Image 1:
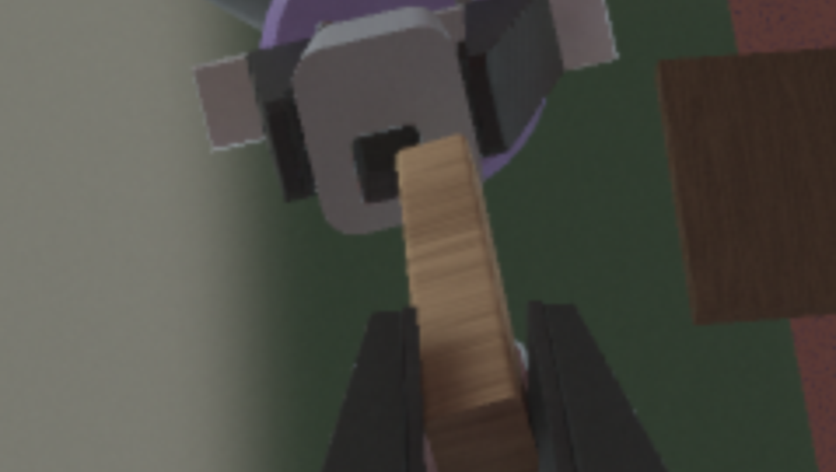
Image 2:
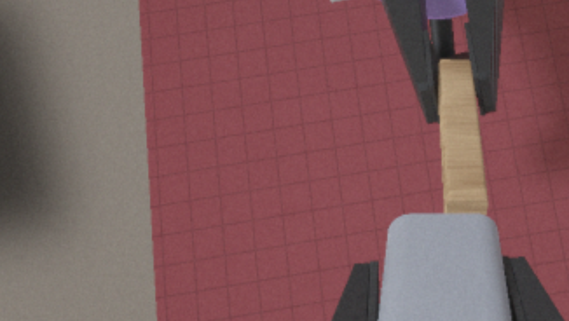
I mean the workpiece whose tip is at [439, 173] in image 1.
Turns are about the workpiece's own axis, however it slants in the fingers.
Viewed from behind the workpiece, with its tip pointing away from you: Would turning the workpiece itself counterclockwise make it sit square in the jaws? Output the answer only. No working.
No
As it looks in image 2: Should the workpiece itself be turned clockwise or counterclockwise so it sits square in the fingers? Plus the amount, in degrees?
15° counterclockwise
